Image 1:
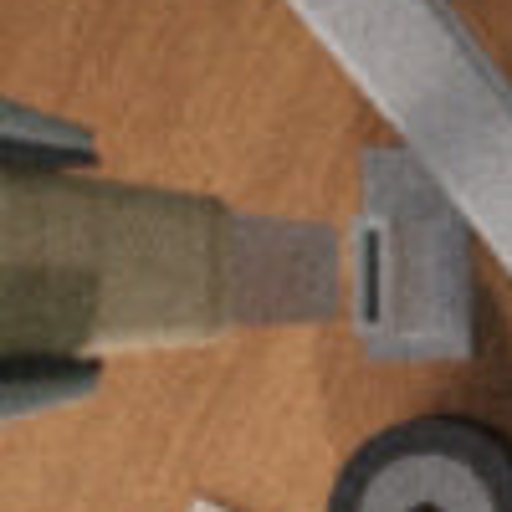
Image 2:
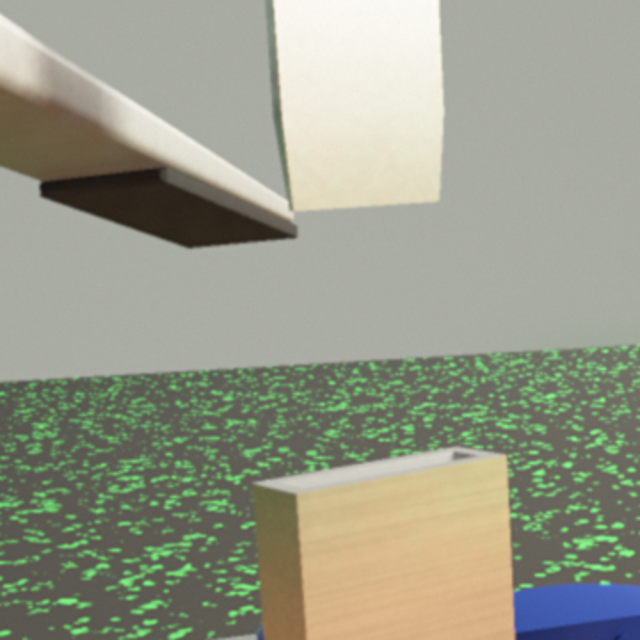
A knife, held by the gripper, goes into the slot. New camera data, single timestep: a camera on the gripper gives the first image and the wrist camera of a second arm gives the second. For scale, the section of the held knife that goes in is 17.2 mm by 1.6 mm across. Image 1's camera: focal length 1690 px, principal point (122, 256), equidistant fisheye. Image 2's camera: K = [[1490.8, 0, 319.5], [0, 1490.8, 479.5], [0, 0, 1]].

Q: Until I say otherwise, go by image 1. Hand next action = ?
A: It's lined up and straight, so push it straight in.
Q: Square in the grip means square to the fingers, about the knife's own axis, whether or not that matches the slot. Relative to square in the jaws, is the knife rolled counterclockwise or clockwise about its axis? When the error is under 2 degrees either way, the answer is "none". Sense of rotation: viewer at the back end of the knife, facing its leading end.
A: none
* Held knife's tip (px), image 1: (338, 273)
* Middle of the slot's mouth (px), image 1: (371, 274)
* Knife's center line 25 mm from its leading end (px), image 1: (298, 272)
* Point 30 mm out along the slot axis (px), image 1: (329, 273)
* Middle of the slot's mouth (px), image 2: (381, 468)
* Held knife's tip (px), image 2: (366, 206)
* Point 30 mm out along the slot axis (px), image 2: (362, 137)
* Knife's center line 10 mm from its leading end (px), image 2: (359, 91)
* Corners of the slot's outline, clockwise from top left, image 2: (291, 482), (451, 453), (467, 456), (306, 485)
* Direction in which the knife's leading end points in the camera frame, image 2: [0.07, 0.98, 0.18]
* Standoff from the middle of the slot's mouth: 23.9 mm
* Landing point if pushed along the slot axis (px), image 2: (381, 468)
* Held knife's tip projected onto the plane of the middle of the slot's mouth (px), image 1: (371, 274)
